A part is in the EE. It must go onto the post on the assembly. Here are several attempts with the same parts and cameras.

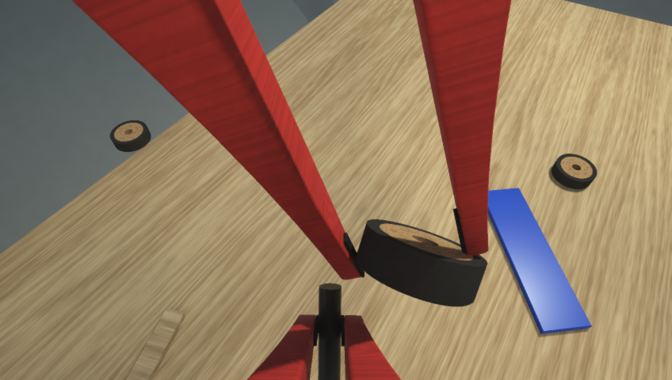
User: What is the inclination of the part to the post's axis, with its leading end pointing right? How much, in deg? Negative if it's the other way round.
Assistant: -16
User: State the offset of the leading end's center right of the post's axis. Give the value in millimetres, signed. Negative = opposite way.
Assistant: +27.9
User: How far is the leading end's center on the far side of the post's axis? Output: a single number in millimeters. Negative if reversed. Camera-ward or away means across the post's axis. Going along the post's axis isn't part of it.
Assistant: -9.6
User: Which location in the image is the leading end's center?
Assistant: (412, 277)
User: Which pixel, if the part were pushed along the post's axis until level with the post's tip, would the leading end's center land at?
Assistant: (412, 297)
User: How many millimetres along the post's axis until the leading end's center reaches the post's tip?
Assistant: 6.6 mm

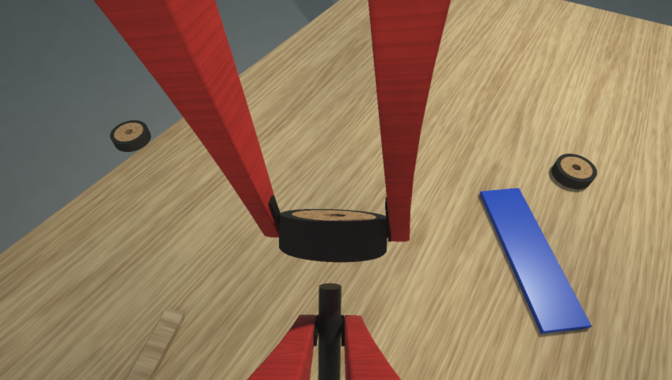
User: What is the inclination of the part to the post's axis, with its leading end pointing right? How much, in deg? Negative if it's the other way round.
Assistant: -2
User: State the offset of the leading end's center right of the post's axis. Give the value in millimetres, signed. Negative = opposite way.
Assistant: +0.8
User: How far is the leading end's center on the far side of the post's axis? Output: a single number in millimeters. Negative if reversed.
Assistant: +5.4
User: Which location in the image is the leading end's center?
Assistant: (332, 249)
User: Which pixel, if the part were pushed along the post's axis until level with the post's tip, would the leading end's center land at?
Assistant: (332, 282)
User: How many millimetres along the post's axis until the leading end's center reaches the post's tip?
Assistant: 12.1 mm

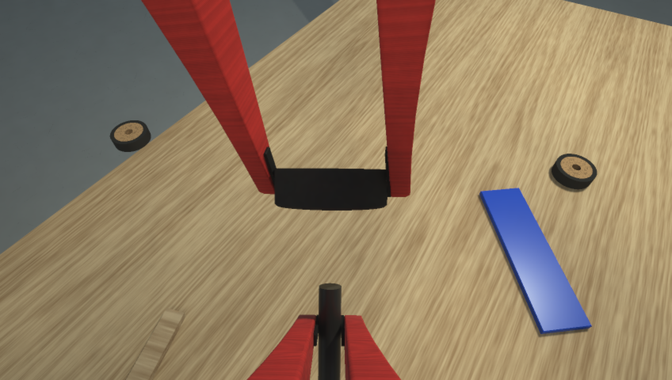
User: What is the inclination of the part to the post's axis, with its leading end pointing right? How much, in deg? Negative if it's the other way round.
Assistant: 0
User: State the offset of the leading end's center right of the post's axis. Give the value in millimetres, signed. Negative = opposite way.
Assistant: 0.0
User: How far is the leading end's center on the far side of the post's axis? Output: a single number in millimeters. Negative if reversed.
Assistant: 0.0
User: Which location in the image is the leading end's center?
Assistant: (330, 205)
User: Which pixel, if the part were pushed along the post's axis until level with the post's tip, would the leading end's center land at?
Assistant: (330, 286)
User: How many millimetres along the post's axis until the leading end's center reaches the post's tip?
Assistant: 28.8 mm
